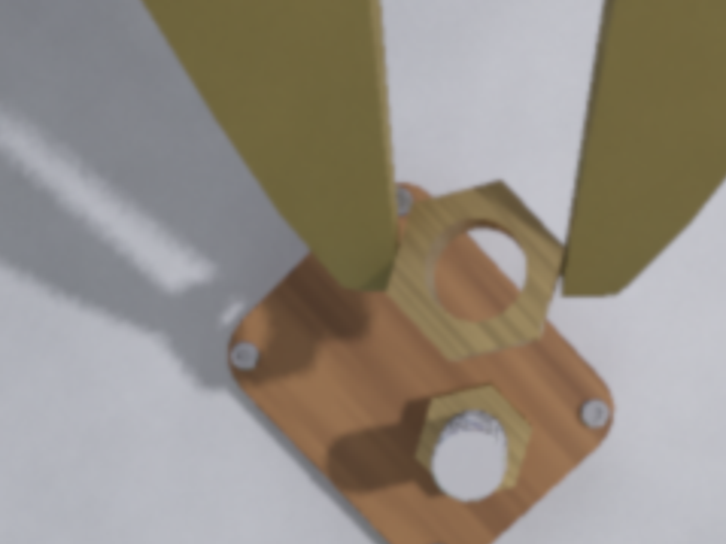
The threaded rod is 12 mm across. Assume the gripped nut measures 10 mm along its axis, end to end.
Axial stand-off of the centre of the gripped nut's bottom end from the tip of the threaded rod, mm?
Unclear when looking along the axis: roughly 19 to 39 mm. A side view would help.
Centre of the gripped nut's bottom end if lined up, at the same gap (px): (461, 493)
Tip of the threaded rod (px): (468, 465)
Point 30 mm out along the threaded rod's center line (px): (460, 495)
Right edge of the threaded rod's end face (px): (504, 465)
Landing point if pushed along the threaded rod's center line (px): (485, 282)
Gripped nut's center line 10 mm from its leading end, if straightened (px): (479, 275)
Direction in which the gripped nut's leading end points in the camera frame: [0.13, -0.12, 0.98]

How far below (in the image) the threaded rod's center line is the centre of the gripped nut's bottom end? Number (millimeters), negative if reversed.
-28.2
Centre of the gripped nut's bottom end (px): (481, 277)
